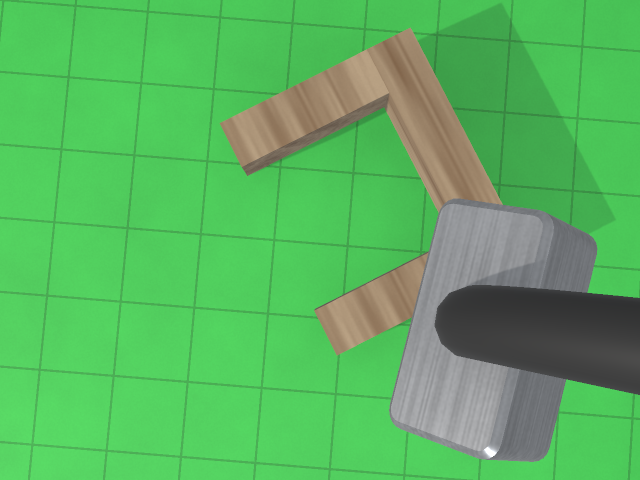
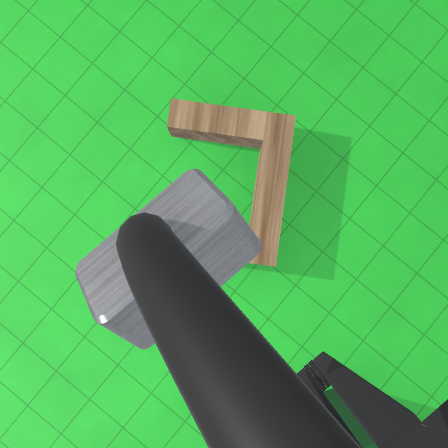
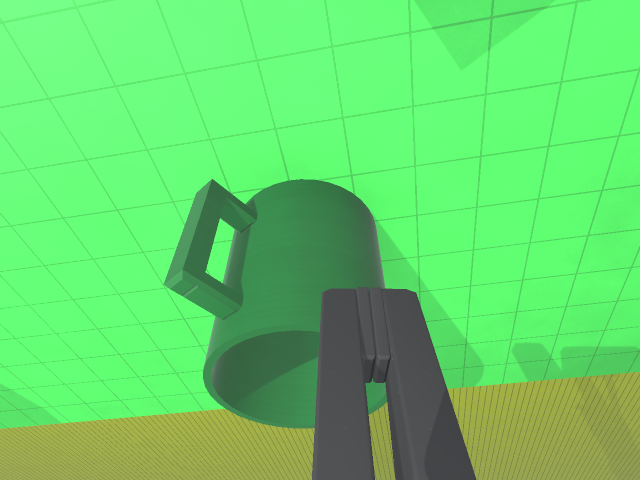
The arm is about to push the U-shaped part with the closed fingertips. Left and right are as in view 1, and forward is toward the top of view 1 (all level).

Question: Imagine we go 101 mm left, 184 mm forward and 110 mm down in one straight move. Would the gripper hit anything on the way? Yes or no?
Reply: No
